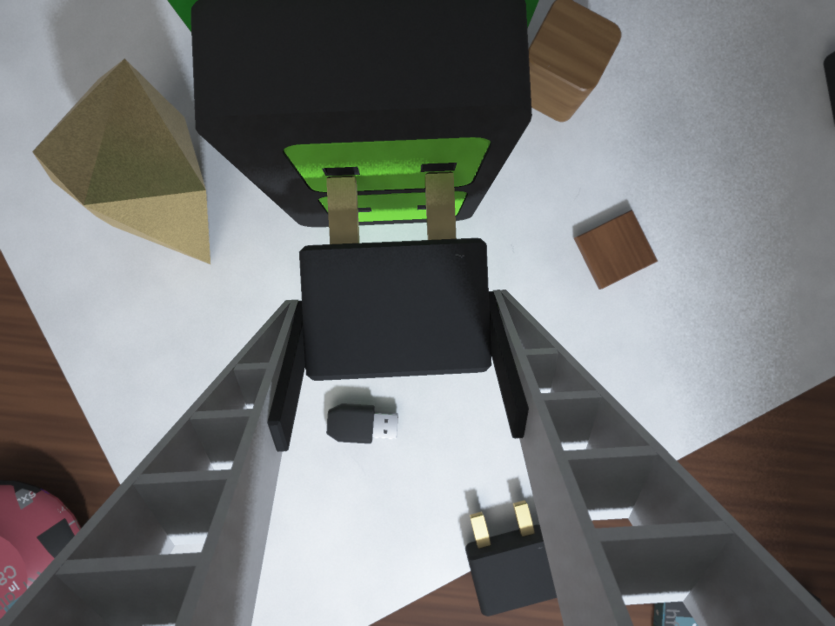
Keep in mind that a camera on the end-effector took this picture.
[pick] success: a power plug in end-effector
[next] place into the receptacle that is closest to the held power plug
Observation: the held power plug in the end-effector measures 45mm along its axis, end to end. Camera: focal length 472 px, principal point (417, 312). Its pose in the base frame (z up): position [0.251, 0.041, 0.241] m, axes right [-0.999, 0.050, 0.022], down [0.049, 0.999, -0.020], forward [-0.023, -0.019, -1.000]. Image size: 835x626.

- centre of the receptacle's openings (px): (390, 169)
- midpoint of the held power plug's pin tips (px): (390, 175)
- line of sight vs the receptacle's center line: 72°
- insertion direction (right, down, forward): [-0.05, -1.00, 0.02]
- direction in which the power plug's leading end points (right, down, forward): [-0.05, -1.00, -0.04]
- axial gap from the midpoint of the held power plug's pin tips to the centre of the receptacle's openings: 1 mm
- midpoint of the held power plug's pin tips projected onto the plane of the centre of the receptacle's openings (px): (390, 169)
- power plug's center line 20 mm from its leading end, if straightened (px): (394, 263)
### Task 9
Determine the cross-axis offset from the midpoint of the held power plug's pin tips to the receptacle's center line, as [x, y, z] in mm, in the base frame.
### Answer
[0.0, 0.0, 0.0]
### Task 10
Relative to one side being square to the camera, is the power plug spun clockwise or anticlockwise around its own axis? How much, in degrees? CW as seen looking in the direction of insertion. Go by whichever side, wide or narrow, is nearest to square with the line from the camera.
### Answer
anticlockwise, 1°
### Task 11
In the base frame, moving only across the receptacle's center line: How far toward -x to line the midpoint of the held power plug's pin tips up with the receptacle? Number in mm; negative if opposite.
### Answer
0
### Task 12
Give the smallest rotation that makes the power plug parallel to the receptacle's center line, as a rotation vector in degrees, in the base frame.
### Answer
[3, 0, 0]
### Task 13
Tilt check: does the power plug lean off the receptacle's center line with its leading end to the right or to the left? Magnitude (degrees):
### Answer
0°
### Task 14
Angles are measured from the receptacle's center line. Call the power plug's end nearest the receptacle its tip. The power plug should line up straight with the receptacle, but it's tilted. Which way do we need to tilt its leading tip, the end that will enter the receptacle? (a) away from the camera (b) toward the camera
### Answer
a
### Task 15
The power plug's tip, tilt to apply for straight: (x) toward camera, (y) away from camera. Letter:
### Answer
y
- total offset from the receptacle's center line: 0 mm
